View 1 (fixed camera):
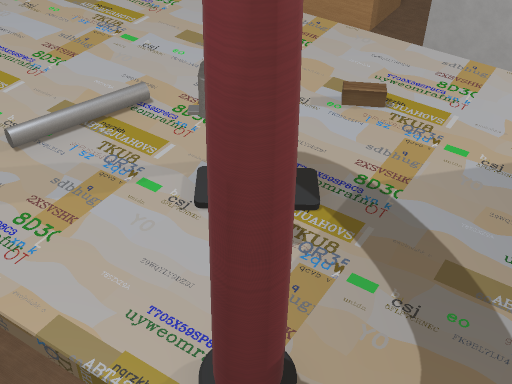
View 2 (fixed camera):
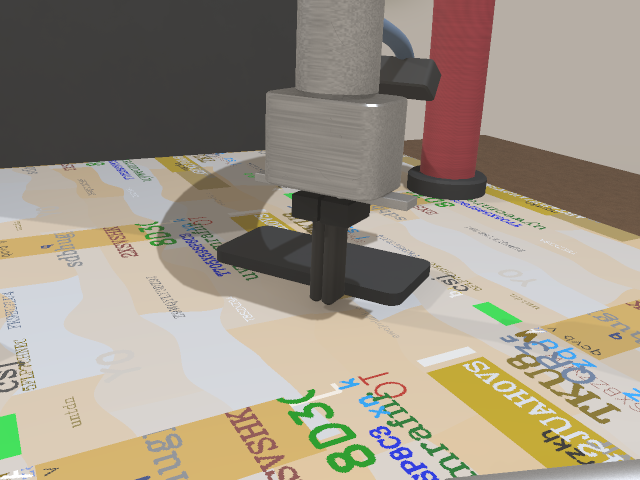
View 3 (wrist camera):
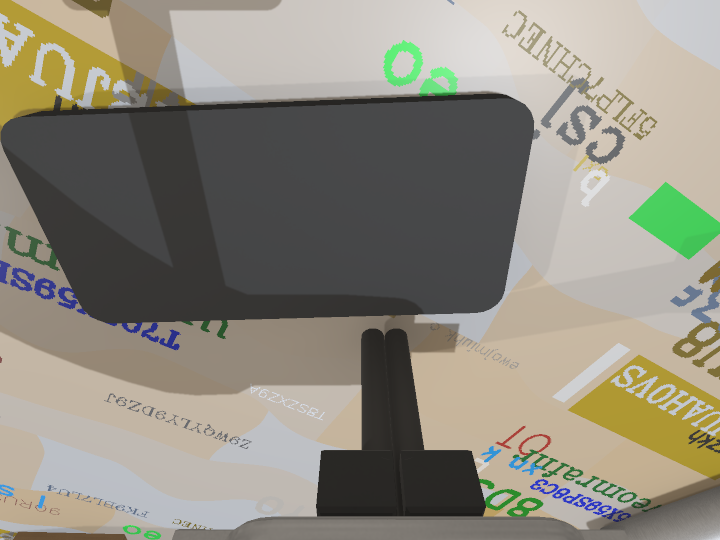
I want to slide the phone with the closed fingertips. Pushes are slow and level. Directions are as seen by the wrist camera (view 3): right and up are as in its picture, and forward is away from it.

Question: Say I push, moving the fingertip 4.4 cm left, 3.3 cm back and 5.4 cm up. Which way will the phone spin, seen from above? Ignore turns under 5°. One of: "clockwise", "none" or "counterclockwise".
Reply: none
